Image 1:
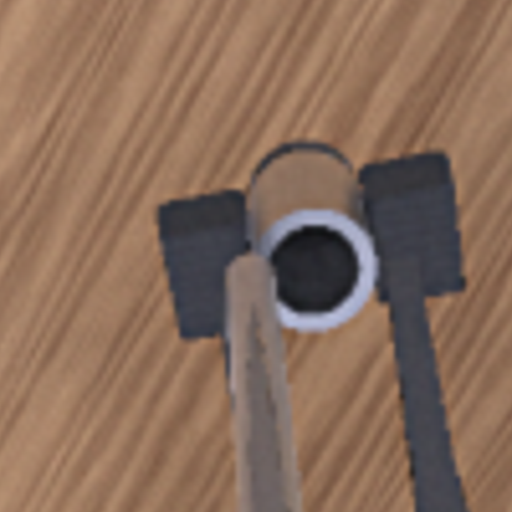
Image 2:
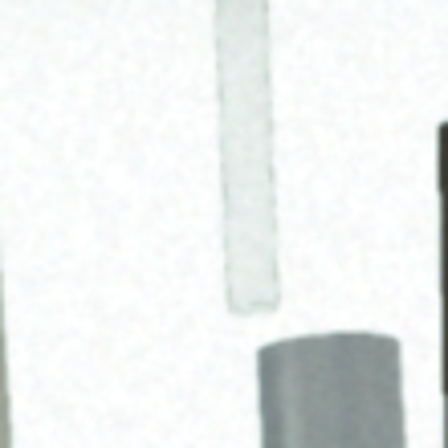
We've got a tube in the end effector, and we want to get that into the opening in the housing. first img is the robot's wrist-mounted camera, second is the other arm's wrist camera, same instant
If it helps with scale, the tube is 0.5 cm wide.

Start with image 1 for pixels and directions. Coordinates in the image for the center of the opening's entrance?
[313, 270]
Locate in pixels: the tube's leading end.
[250, 277]
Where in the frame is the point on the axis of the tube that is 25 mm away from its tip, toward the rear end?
[255, 342]
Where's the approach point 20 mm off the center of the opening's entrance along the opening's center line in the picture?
[319, 319]
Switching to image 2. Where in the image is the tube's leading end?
[253, 310]
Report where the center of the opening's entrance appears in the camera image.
[328, 347]
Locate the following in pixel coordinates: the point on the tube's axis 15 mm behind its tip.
[246, 144]
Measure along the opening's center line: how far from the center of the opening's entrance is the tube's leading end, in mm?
4 mm
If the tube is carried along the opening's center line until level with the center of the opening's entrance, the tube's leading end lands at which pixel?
[255, 356]
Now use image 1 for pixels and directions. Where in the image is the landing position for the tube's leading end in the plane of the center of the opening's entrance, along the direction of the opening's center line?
[250, 268]
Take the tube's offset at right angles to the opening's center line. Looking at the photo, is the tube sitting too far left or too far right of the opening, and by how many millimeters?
Too far left, 7 mm
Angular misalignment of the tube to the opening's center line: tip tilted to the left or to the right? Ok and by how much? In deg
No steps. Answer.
1° left
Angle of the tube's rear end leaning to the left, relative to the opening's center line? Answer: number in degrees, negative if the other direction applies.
-1
